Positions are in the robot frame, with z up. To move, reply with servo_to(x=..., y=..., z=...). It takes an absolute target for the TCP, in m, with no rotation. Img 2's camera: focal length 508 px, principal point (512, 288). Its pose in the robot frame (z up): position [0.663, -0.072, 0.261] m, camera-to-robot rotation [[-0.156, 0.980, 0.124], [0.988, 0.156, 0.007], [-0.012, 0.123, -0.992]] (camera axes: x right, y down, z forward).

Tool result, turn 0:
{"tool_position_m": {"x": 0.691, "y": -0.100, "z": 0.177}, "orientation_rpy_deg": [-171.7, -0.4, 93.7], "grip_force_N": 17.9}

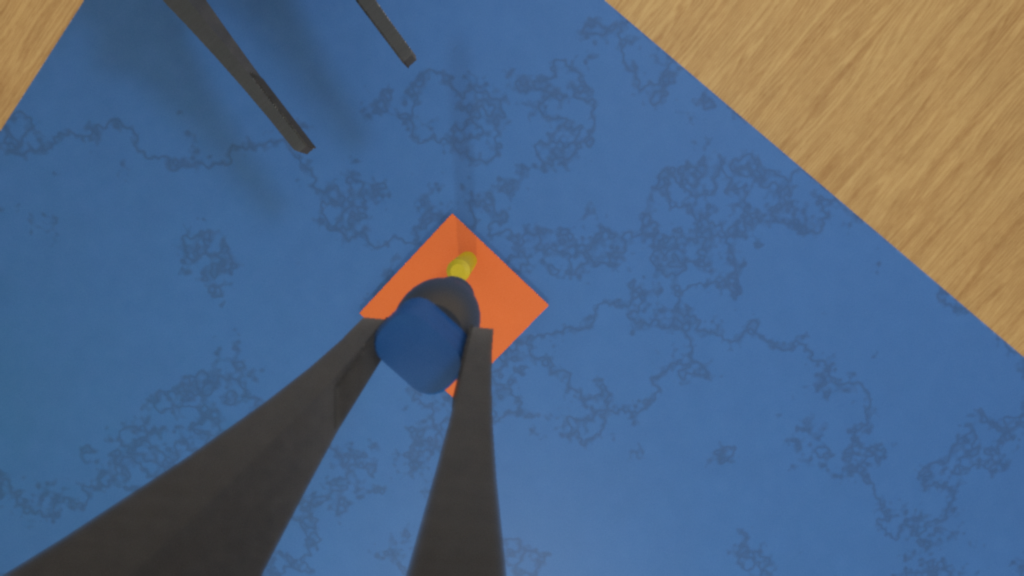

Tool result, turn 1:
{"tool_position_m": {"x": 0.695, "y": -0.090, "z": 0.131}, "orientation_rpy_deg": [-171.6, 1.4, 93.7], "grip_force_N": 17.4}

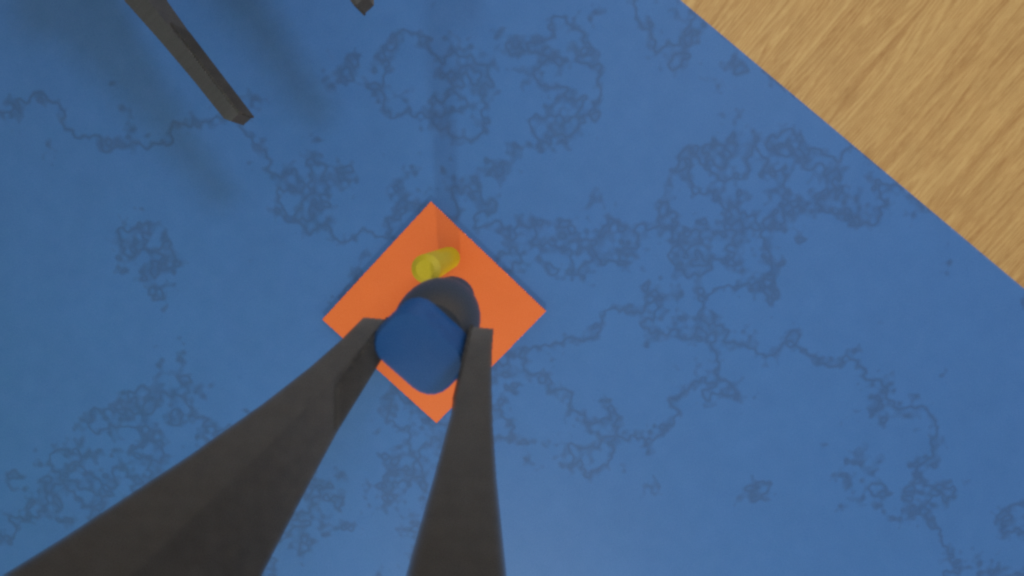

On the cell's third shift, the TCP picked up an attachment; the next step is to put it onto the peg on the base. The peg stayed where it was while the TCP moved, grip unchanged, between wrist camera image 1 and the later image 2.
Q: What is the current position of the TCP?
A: {"x": 0.695, "y": -0.090, "z": 0.131}
